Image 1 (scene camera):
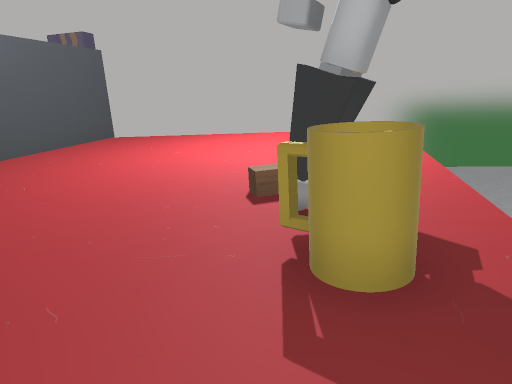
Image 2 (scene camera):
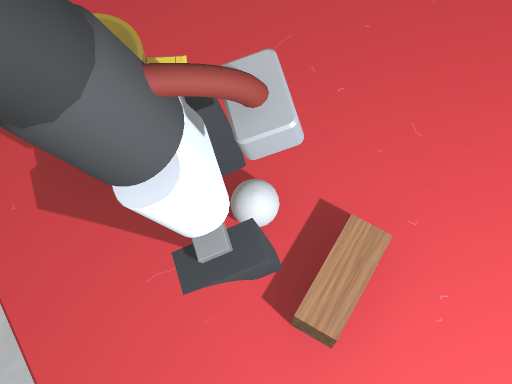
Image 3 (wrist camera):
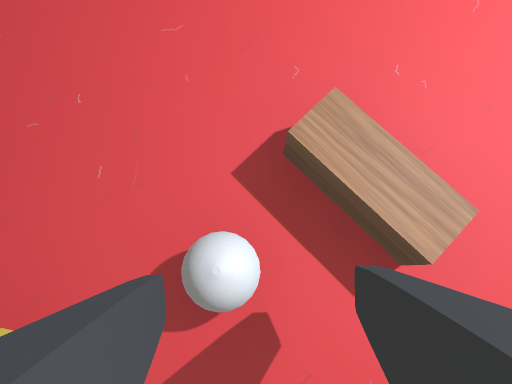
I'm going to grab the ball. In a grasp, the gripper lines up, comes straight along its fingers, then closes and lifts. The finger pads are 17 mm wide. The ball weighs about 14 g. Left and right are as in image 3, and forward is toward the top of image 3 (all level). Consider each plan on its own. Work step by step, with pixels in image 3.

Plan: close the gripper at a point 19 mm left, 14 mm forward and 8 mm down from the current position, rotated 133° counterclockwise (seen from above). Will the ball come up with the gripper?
Open fingertips: [156, 197] and [278, 322]
Their height above the table: 31 mm
Way in: clear.
The fingers overlap it by 4 mm from their tips.
They meet a corner or a slope.
That's too steep for friction to hold.
Answer: No.

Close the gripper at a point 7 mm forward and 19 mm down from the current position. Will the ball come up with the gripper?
Open fingertips: [176, 277] and [341, 269]
Their height above the table: 20 mm
Way in: clear.
The fingers overlap it by 14 mm from their tips.
Width at the pads: 34 mm
Once gripped, the pads press on it about 10° from head-on.
Weight: about 14 g
Center of mass: [221, 270]
The pads can hold that.
Answer: Yes.

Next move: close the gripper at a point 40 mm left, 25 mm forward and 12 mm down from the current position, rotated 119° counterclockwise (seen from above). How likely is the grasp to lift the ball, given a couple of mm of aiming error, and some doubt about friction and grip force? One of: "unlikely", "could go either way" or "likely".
Open fingertips: [132, 162] and [209, 305]
Their height above the table: 27 mm
Way in: a finger hits the ball at [227, 294].
Answer: unlikely

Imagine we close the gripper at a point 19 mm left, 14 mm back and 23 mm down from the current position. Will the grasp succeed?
Open fingertips: [134, 325] and [299, 317]
Their height above the table: 16 mm
Way in: clear.
The fingers overlap it by 6 mm from their tips.
They meet a corner or a slope.
That's too steep for friction to hold.
Answer: No

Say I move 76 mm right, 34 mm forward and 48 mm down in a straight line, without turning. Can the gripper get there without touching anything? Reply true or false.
Path of the gripper's tip: [259, 292] to [398, 221]
Height above the table: 39 mm to -9 mm
After 15 mm, a finger hits the ball at [198, 283].
Answer: false
